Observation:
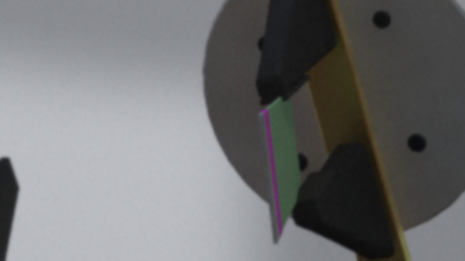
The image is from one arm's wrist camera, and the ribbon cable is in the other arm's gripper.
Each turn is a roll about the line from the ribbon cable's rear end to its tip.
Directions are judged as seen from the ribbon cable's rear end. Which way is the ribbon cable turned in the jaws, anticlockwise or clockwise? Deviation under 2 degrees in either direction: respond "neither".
Anticlockwise
